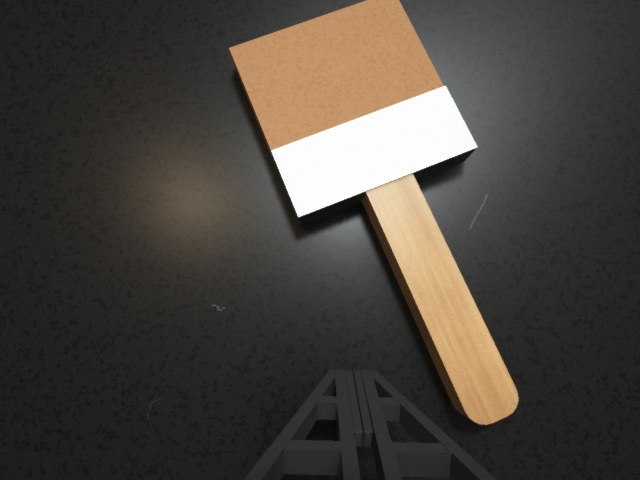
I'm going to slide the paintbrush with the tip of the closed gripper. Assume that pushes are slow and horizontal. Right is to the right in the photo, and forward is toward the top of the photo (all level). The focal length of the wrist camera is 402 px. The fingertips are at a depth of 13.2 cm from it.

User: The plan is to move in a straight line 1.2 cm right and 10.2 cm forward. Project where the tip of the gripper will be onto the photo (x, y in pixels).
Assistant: (379, 95)

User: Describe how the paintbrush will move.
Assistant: It slides along with almost no turn.

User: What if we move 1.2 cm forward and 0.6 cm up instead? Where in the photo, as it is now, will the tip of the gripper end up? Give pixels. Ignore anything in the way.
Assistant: (353, 338)
